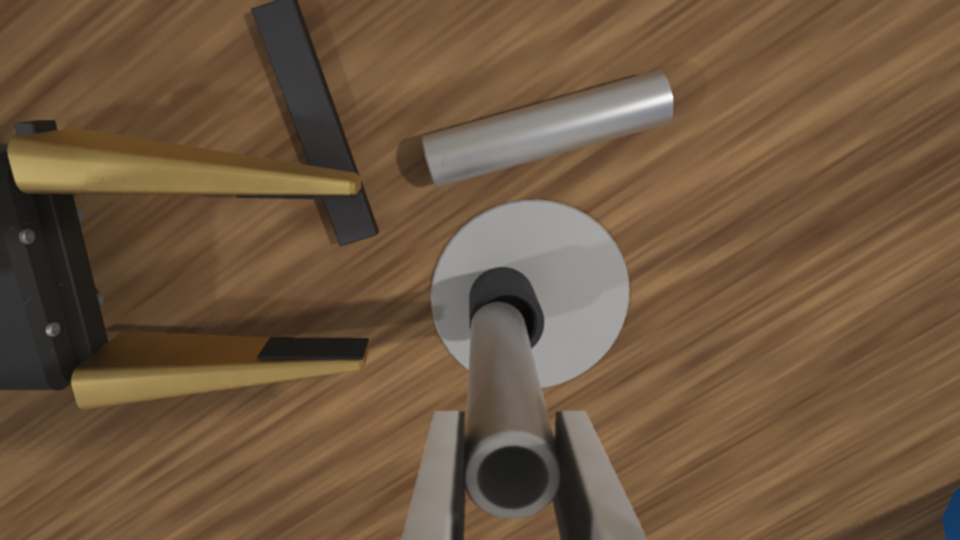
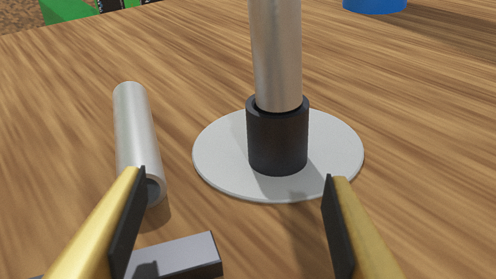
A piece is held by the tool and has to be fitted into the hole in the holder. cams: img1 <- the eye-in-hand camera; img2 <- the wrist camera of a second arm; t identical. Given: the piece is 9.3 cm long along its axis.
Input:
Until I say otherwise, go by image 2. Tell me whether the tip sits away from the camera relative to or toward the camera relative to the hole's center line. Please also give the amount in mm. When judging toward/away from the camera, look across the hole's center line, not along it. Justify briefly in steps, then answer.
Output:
Image 2: tip at (279, 100), hole at (277, 103)
Image 1: tip at (497, 328), hole at (507, 323)
Let g be the gap along the axis, d the offset away from image 2's camera, and s the offset to the right in image 2
s ≈ 0.9 mm
In image 2 it looks 1.1 mm out along the axis: 0.88 g + 0.47 d = 1.1
In image 1 it looks -3.7 mm across the axis (right is positive): 0.96 d - 0.28 s = -3.7
Solving: g = 3.2 mm, d = -3.6 mm
=> toward, 3.6 mm
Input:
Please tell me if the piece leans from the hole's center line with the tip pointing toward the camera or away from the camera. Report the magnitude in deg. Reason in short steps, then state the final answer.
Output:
Tip at (279, 100)
30 mm back along its center line: (275, 33)
If it were straight, that would be at (278, 32)
The difference has a component of 0.7 px toward the camera
At about 0.85 px/mm, that's 0.7 / 0.85 = 0.8 mm
Its back end leans asin(0.8 / 30) = 2° that way, so its tip points away from the camera
=> away, 2°
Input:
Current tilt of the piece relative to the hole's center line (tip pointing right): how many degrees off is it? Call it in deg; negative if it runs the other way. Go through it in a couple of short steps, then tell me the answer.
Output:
Tip at (279, 100)
30 mm back along its center line: (275, 33)
If it were straight, that would be at (278, 32)
The difference has a component of 2.8 px left
At about 2.54 px/mm, that's 2.8 / 2.54 = 1.1 mm
Its back end leans asin(1.1 / 30) = 2° that way, so its tip points right
=> 2
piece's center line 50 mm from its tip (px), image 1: (503, 386)
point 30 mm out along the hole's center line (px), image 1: (513, 356)
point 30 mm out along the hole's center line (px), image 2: (276, 37)
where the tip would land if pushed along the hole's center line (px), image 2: (279, 106)
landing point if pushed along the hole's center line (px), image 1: (497, 325)
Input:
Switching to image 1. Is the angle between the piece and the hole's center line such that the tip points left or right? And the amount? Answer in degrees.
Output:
right, 1°
